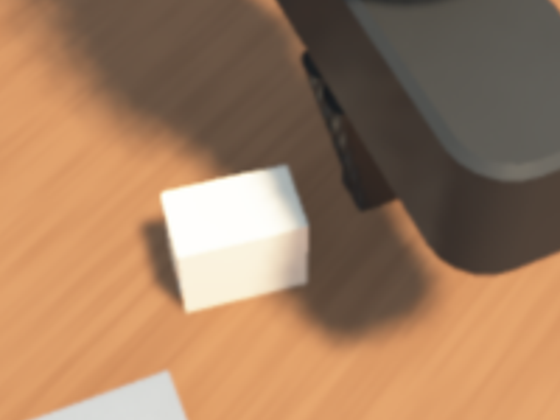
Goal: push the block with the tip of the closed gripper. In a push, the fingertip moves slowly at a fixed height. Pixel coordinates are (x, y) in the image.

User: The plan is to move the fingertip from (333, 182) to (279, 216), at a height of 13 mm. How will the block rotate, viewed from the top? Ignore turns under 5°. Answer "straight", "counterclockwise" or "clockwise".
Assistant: straight
